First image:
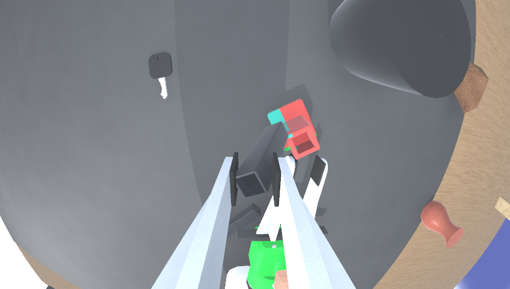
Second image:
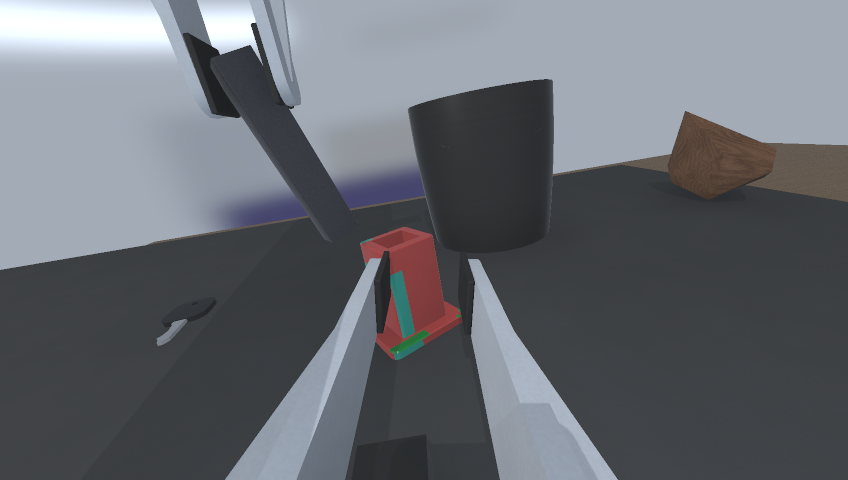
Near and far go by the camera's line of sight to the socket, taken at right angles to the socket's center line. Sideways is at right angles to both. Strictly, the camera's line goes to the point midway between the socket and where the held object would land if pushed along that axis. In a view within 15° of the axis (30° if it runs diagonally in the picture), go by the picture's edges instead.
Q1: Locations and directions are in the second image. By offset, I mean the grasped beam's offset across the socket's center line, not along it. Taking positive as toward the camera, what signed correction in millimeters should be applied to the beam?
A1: +14.0 mm

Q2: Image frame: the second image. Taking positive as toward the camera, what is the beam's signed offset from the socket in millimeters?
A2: -14.0 mm

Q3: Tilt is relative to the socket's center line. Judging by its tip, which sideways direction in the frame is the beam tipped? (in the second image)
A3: Right

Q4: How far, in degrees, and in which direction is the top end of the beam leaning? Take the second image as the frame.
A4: 16.1° to the left

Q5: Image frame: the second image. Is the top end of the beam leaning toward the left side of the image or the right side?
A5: Left side

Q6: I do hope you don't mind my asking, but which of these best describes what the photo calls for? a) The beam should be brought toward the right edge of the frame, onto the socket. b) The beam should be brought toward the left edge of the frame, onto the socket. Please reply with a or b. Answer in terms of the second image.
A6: a

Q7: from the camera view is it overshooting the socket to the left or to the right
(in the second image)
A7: to the left

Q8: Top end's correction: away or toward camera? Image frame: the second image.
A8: away

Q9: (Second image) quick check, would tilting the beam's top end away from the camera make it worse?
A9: no

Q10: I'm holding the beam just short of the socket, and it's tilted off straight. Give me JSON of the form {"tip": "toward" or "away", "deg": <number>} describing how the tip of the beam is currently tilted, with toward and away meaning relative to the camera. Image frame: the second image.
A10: {"tip": "away", "deg": 3.8}
